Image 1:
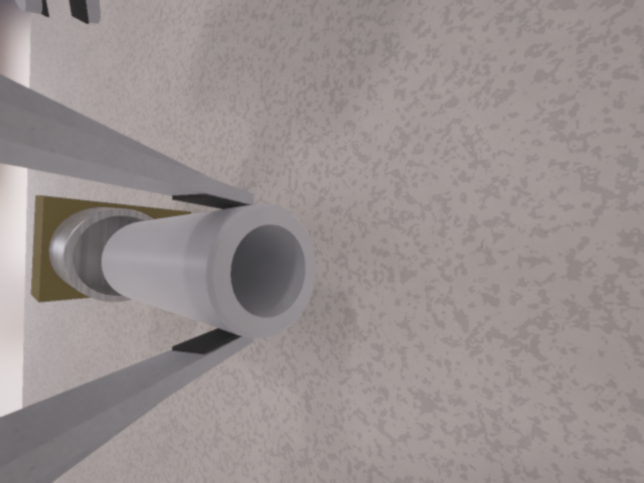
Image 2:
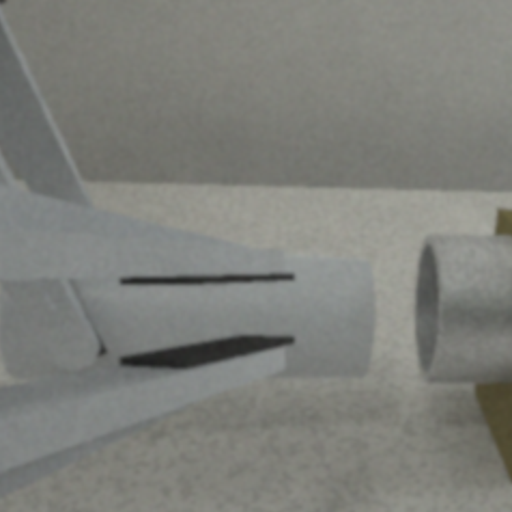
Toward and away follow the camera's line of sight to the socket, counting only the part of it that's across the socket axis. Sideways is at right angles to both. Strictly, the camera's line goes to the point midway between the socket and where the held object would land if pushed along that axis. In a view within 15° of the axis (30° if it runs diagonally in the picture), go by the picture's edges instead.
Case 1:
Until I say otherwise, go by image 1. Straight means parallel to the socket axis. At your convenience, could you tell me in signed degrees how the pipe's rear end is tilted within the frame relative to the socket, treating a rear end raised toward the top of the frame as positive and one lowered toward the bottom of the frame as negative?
+4.3°
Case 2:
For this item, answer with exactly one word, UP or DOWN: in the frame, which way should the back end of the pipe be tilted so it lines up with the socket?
DOWN
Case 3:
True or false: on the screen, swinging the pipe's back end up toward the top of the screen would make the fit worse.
True
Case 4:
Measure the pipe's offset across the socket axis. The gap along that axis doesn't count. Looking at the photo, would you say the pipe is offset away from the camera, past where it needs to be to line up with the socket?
Yes
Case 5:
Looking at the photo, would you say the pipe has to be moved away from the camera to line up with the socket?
No
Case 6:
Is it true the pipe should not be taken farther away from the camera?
Yes
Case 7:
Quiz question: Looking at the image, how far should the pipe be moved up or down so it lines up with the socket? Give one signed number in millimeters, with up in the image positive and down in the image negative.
-1.4 mm
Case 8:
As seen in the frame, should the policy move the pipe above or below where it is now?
Below
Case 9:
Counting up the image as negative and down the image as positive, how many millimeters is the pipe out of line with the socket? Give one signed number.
-1.4 mm
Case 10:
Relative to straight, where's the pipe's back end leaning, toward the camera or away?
It's leaning toward the camera.
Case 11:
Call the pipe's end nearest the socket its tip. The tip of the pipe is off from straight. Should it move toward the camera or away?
toward
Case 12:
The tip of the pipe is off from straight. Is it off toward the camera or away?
away
